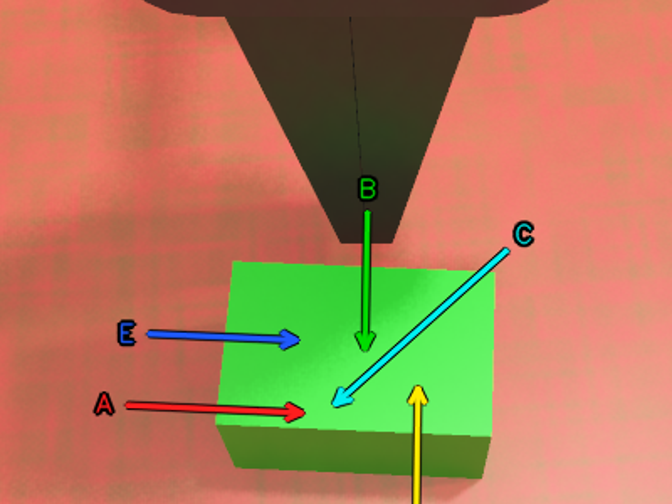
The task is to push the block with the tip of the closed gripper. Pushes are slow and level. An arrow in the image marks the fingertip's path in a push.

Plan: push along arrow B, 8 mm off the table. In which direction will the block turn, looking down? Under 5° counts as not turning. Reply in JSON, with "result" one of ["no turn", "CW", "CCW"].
{"result": "no turn"}
